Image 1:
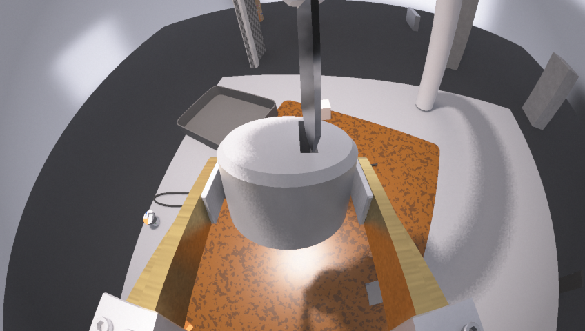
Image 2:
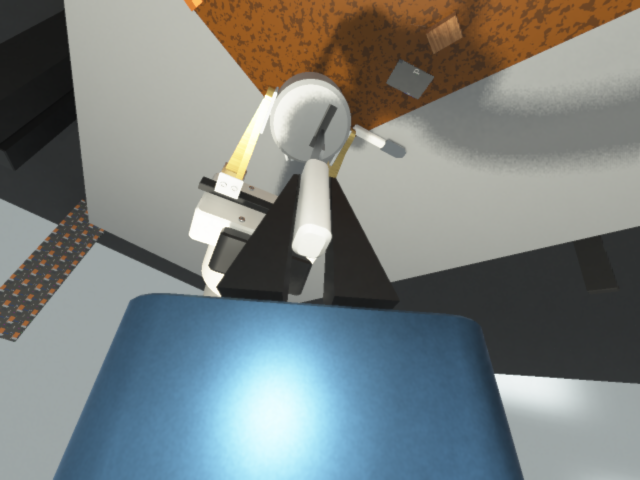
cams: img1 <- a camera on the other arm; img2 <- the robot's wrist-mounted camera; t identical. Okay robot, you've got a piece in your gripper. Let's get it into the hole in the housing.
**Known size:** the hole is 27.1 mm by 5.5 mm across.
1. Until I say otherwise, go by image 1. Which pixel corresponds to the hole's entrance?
(306, 134)
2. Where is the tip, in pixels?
(310, 143)
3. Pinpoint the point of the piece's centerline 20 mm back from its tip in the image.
(308, 79)
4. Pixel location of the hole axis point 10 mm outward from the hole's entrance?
(307, 107)
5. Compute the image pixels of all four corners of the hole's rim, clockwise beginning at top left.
(298, 121), (311, 121), (318, 153), (300, 153)
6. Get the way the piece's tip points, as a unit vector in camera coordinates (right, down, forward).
[0.05, 0.83, 0.55]
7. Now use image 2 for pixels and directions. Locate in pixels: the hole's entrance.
(322, 127)
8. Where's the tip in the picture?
(316, 143)
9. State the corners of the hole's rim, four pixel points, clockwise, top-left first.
(329, 103), (337, 107), (316, 149), (308, 145)
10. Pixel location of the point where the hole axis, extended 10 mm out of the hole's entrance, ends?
(323, 132)
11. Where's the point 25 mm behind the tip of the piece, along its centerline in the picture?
(315, 159)
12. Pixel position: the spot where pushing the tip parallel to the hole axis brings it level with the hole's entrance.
(315, 142)
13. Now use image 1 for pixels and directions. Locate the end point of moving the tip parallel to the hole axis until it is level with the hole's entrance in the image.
(309, 147)
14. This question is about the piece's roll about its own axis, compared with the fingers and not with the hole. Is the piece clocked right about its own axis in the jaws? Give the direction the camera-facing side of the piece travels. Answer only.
no
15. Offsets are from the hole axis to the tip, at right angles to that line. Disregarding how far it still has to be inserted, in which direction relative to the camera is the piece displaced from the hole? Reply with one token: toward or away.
toward
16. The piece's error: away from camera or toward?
Toward the camera.
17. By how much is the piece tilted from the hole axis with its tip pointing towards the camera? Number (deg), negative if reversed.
-1
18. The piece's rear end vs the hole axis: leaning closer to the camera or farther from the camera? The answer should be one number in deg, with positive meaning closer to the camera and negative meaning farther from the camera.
+1
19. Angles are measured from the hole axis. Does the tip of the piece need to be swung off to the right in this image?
No.
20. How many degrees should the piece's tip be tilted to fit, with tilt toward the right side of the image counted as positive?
-3°
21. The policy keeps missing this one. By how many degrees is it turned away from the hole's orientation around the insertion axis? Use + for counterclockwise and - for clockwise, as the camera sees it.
6°
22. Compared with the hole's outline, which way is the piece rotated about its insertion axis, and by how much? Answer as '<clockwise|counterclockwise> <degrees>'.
counterclockwise 6
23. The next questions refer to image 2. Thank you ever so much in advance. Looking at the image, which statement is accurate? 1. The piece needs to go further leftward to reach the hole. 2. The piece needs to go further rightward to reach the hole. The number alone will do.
2
